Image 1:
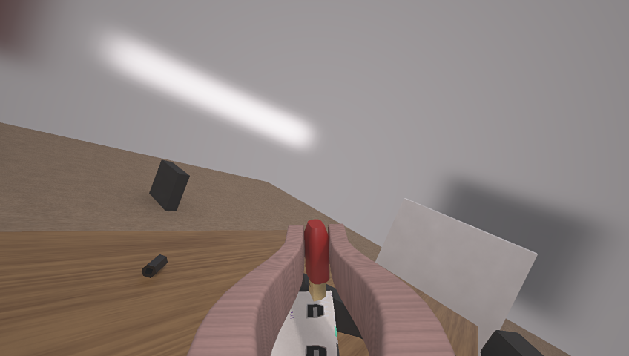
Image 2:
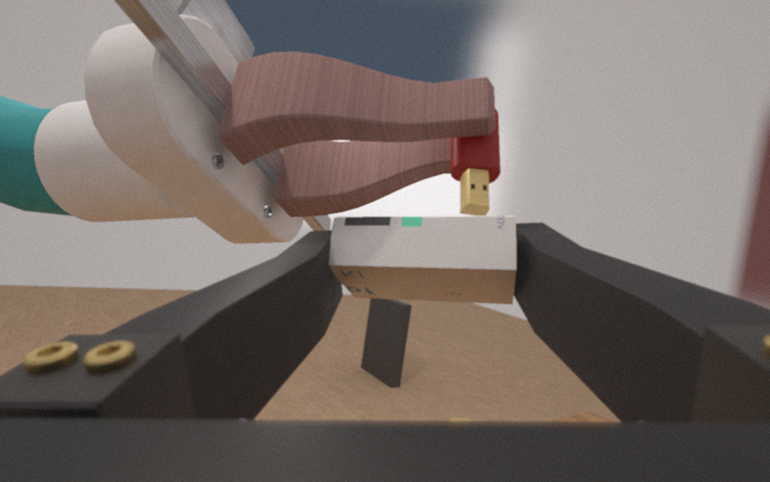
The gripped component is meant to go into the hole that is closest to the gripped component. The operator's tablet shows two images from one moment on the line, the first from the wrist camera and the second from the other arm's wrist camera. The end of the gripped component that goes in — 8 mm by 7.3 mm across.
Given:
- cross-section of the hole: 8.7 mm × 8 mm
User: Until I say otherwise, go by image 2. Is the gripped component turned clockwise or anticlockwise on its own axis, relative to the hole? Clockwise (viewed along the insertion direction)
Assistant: anticlockwise
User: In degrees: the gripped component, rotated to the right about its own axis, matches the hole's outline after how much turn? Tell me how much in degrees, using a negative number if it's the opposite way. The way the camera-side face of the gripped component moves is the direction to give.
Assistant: -18
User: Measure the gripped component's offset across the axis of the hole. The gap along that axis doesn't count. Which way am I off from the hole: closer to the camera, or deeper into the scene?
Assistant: Closer to the camera.
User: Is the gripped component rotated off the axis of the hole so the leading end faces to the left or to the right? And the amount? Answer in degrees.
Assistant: right, 2°
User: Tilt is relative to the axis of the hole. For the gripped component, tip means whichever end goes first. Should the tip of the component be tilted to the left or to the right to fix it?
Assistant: The tip should be tilted to the left.
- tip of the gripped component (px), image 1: (317, 294)
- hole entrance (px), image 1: (315, 310)
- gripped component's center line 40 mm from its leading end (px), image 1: (315, 224)
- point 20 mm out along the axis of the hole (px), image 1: (313, 275)
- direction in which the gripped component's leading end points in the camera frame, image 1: [0.03, 0.96, 0.27]
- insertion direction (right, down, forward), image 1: [0.04, 0.97, 0.23]
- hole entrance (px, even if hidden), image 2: (460, 229)
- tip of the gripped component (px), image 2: (475, 210)
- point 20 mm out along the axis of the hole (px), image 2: (463, 172)
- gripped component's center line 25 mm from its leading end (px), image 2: (474, 140)
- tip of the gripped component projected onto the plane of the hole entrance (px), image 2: (475, 227)
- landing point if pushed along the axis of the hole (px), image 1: (318, 304)
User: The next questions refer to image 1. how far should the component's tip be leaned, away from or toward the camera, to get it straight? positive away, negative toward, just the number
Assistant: -2°
